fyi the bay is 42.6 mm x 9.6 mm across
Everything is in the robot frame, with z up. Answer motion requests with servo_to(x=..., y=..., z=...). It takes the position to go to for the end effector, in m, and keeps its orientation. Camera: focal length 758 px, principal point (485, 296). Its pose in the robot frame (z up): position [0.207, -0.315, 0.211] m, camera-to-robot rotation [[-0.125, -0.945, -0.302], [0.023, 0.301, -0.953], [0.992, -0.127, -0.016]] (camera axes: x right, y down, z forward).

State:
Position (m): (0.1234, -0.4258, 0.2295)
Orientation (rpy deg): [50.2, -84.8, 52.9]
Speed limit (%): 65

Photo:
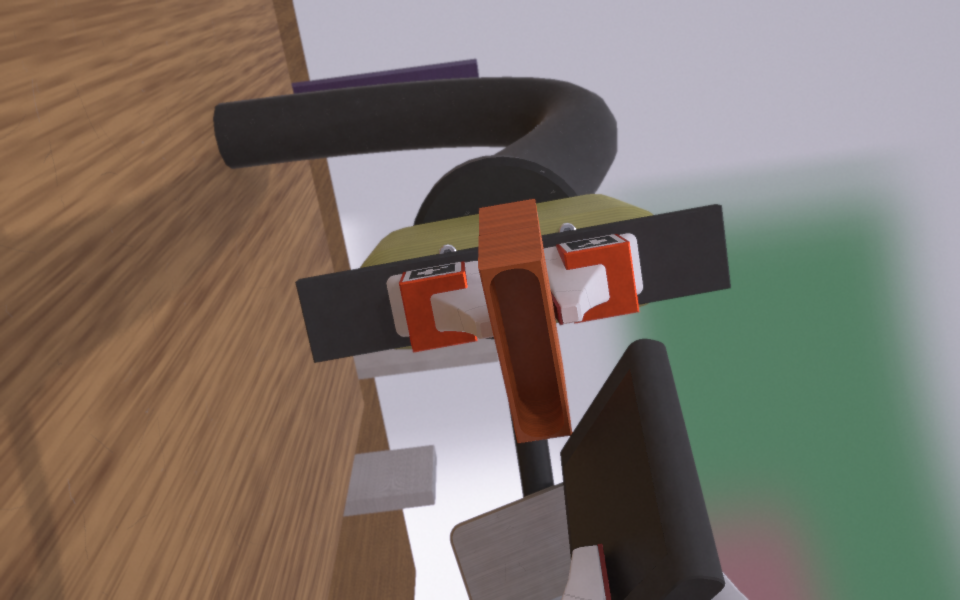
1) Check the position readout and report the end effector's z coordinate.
0.2295 m
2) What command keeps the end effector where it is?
servo_to(x=0.1234, y=-0.4258, z=0.2295)
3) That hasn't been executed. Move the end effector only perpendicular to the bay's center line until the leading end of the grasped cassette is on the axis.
servo_to(x=0.1330, y=-0.4242, z=0.2144)
